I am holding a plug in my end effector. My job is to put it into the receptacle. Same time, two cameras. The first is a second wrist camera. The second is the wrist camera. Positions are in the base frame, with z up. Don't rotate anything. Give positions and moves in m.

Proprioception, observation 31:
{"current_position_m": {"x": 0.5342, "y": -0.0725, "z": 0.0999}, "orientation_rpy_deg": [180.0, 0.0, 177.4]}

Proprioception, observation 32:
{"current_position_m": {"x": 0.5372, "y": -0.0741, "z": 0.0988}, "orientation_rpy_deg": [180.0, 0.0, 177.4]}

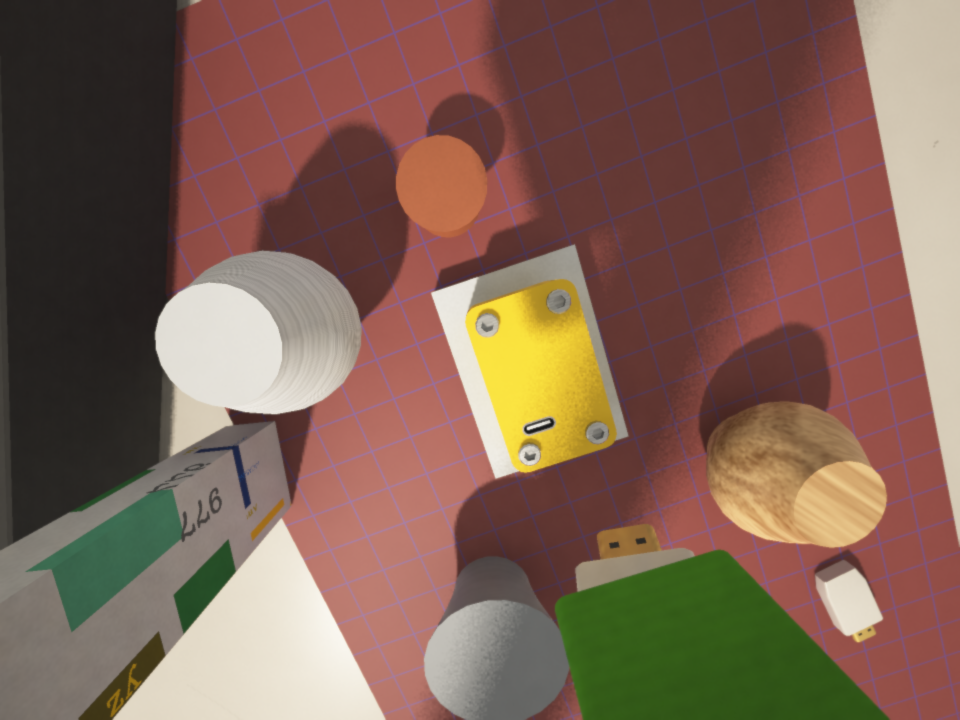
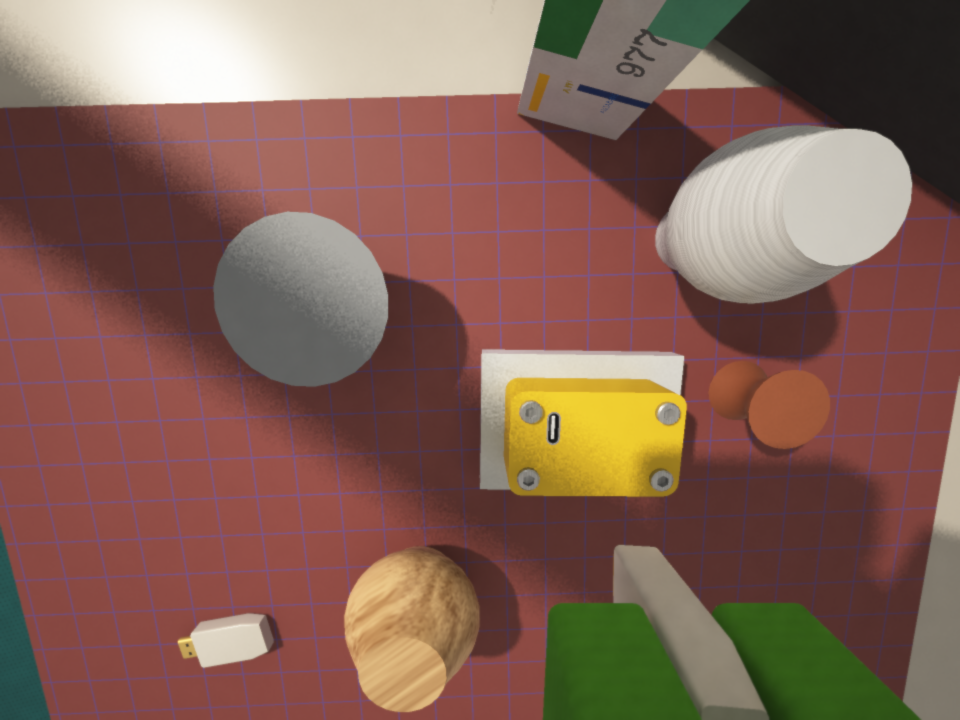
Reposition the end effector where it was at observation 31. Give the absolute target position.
{"x": 0.5342, "y": -0.0725, "z": 0.0999}
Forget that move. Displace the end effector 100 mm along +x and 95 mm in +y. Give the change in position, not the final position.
{"x": 0.1000, "y": 0.0950, "z": 0.0000}
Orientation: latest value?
[180.0, 0.0, 177.4]
